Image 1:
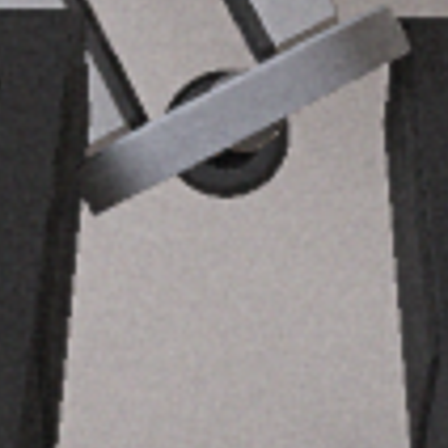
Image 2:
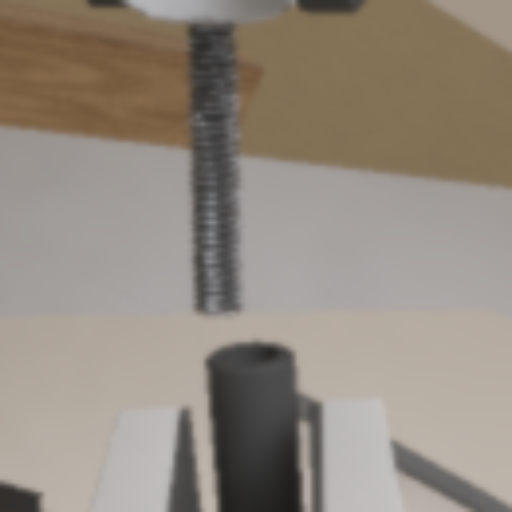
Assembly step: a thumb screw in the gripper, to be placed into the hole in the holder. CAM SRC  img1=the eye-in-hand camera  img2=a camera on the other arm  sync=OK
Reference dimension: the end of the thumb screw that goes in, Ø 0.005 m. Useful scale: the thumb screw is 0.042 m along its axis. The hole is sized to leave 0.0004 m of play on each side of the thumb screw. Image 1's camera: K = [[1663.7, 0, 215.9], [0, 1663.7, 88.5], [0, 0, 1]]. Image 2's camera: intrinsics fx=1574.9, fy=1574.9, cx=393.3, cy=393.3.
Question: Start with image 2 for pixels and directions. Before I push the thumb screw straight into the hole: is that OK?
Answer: No. Swing the thumb screw's rear end 3° left, pivoting on its tip. Move the thumb screw 2.8 mm right. Then slide it straight in.
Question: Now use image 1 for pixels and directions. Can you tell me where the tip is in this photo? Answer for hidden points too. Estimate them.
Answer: (256, 111)
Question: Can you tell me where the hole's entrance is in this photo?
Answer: (227, 134)
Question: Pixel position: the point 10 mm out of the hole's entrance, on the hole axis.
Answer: (227, 134)
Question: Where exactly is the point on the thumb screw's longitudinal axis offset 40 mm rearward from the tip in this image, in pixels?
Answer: (236, 110)
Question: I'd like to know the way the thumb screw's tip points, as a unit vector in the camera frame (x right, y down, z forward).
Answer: [0.05, 0.01, 1.00]
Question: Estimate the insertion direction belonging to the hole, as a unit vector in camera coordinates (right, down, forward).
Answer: [0.00, 0.03, 1.00]
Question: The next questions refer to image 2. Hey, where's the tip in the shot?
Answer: (218, 310)
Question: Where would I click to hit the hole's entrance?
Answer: (250, 354)
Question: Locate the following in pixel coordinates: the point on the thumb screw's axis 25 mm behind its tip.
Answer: (212, 52)
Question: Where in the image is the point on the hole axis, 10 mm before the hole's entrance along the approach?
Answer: (243, 257)
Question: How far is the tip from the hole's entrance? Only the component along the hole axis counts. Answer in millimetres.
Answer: 4.9 mm
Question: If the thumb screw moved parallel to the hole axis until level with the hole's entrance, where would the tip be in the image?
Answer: (221, 357)
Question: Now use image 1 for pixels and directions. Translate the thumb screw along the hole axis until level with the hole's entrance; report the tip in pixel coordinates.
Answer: (255, 112)
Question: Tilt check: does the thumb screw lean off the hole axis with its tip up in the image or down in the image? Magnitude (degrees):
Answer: Up, 1°
